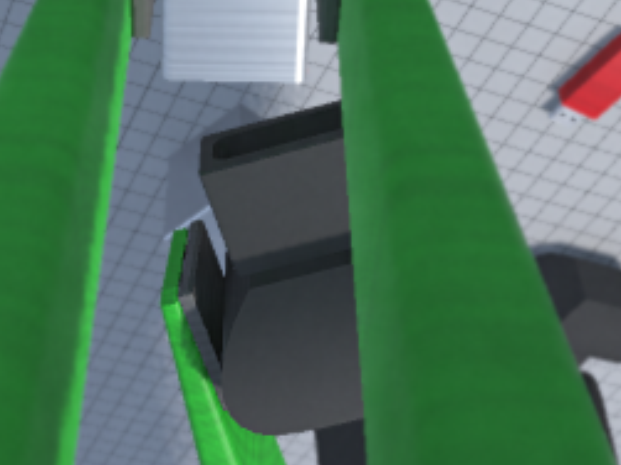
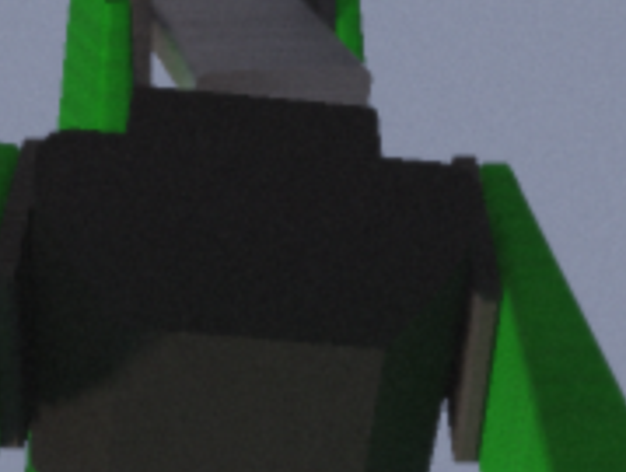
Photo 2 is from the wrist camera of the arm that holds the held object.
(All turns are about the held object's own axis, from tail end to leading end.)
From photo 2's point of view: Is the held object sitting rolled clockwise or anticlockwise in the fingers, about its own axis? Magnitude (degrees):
3° clockwise
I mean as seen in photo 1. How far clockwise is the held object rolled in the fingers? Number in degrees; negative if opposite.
-3
